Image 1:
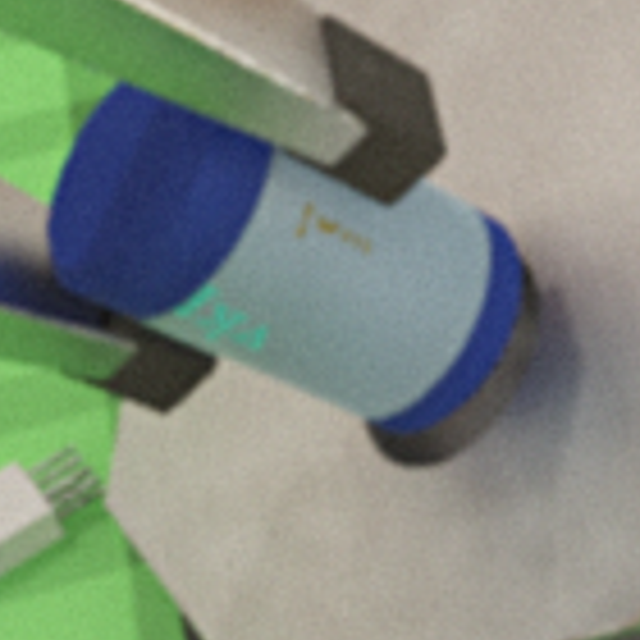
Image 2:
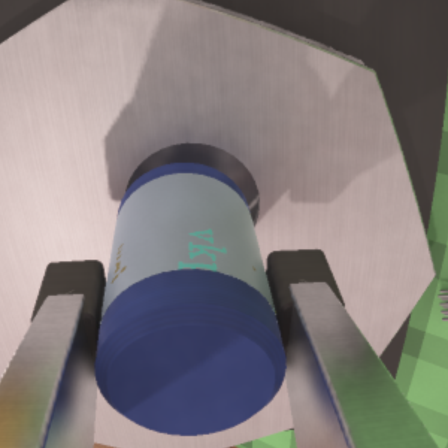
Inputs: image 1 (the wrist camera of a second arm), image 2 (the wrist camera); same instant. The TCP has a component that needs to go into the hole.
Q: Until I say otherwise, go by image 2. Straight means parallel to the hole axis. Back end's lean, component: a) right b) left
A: a
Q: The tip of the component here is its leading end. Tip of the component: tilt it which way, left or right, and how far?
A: 3.4° to the right
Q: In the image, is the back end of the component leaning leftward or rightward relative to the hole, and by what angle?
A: Rightward, 3.4°
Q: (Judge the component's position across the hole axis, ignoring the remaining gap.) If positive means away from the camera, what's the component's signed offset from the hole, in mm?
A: +2 mm
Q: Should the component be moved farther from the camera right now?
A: No
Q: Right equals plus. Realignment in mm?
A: 2 mm
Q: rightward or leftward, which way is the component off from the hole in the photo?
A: leftward
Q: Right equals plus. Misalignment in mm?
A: -2 mm
